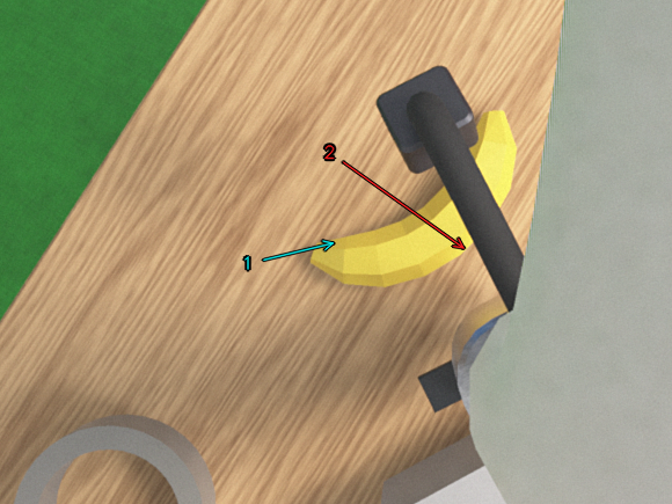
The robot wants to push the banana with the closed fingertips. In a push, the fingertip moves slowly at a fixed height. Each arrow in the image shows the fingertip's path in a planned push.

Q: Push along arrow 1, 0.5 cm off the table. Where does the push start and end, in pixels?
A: From (263, 260) to (332, 243)

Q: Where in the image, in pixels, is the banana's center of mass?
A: (433, 219)

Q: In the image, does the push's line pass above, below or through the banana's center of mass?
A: Through it

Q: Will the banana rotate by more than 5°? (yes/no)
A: no
